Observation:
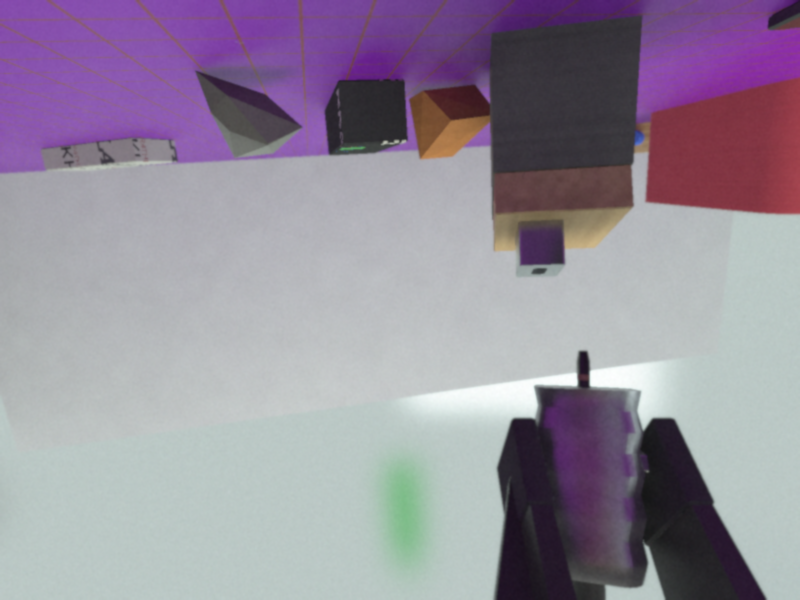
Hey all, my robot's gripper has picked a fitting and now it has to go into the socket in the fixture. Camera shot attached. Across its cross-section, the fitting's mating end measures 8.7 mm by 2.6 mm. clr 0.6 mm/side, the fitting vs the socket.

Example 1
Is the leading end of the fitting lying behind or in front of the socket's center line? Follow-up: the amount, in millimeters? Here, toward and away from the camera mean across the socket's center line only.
In front, 14 mm

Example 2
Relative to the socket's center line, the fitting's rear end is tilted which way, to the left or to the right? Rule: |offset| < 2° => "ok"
ok

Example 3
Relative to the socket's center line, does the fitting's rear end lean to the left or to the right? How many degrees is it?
Left, 1°

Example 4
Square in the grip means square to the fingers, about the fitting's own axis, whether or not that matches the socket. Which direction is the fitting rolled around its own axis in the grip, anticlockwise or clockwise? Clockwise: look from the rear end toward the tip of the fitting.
Anticlockwise

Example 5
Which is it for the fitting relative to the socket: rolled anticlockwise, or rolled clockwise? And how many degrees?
Anticlockwise, 6°

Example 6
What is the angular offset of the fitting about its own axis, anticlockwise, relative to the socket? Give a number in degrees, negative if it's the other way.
6

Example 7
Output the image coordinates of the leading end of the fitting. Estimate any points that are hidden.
(582, 351)

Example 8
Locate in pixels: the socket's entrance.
(539, 271)

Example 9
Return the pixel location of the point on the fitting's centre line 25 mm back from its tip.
(585, 460)

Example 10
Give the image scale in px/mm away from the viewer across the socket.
0.7

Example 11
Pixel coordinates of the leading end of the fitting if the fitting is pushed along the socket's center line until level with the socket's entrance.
(578, 258)

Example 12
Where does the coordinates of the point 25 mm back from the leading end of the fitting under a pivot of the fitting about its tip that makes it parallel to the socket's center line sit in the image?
(587, 460)
